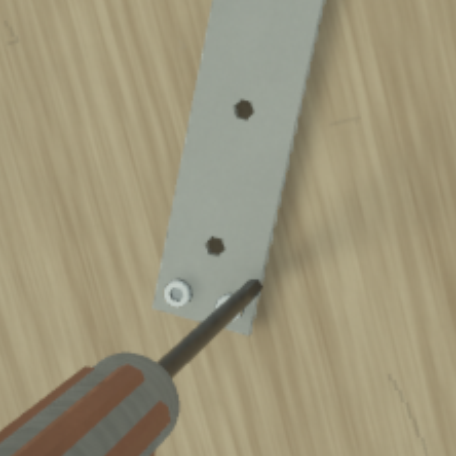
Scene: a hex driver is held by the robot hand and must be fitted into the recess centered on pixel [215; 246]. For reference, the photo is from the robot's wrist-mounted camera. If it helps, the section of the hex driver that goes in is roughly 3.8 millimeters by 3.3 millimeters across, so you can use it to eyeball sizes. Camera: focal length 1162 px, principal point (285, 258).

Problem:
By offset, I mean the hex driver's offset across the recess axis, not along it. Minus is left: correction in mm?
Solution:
-8.9 mm
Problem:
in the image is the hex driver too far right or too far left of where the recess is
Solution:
too far right
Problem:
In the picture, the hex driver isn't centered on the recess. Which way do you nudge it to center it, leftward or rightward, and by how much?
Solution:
Leftward, 8.9 mm
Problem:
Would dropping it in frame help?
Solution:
No
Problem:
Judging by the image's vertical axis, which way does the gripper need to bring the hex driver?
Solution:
Up
